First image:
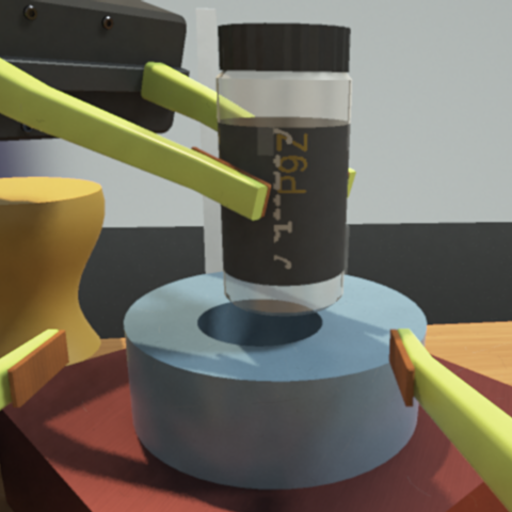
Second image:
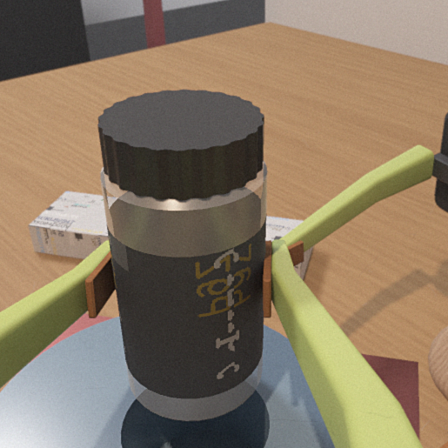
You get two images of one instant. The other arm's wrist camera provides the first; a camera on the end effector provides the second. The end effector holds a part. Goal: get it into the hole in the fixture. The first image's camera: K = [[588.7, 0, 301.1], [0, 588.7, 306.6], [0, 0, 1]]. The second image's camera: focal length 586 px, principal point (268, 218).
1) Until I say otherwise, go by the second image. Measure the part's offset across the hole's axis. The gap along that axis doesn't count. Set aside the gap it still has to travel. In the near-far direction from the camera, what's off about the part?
It's too far from the camera.
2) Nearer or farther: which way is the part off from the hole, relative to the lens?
Farther
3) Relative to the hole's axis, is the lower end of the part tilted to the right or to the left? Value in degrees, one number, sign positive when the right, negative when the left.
-1
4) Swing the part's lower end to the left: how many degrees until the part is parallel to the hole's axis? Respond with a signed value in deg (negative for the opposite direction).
-1
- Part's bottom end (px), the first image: (283, 295)
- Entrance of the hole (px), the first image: (260, 320)
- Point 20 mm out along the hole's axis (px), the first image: (260, 267)
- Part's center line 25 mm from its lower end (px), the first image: (283, 225)
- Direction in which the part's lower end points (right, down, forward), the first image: [-0.01, 0.93, 0.37]
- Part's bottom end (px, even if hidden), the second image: (196, 371)
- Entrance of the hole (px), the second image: (196, 423)
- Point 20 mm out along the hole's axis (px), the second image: (191, 377)
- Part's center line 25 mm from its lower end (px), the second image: (192, 309)
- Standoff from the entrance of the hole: 11.9 mm
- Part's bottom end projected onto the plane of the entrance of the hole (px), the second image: (198, 398)
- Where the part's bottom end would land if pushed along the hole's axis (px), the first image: (283, 326)
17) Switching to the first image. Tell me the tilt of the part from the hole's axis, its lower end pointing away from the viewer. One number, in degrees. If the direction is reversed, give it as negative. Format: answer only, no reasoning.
1
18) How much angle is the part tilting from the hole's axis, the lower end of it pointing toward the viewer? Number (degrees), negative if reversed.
-1
